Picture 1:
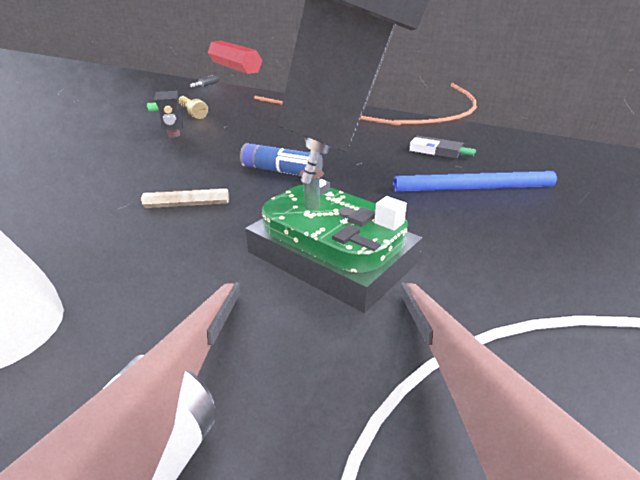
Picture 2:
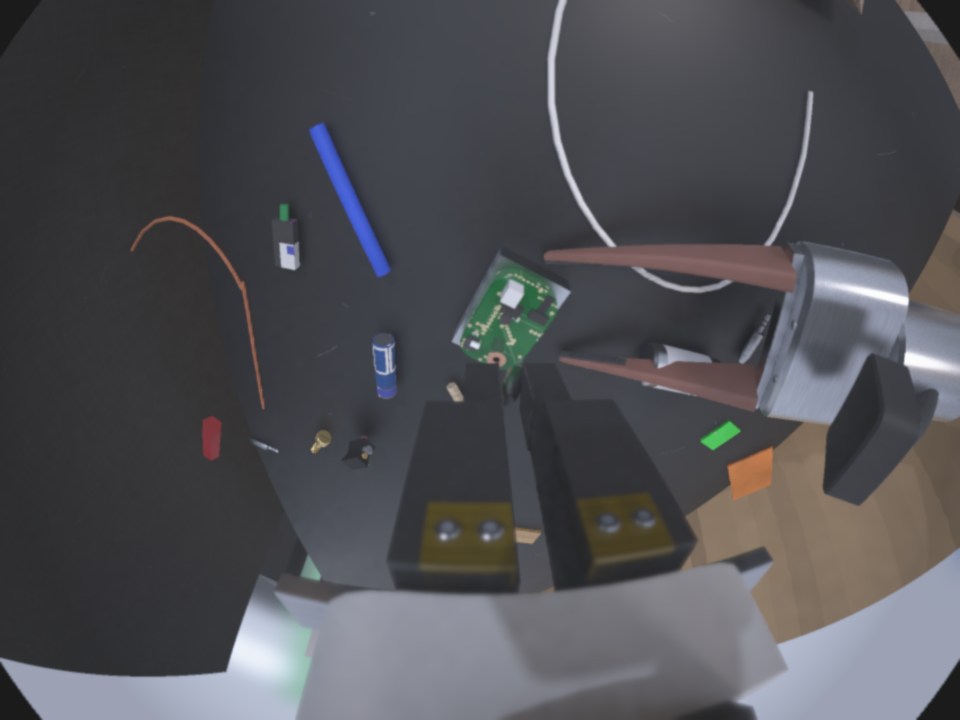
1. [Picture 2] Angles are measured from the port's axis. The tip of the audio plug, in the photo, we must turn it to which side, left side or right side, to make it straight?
left
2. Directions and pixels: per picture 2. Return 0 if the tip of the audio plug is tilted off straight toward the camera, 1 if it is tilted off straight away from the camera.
1
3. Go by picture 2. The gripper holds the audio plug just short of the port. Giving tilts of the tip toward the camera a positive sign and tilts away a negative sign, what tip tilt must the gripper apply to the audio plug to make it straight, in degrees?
+17°
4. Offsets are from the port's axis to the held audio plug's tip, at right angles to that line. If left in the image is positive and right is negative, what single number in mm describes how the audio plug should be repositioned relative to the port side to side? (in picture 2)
+12 mm
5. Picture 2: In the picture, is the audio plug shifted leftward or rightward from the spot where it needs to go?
It's shifted rightward.
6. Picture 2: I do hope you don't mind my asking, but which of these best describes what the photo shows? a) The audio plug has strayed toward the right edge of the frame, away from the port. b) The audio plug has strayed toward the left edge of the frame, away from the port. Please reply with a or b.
a
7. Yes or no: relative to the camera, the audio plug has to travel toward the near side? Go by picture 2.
No
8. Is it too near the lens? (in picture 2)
Yes
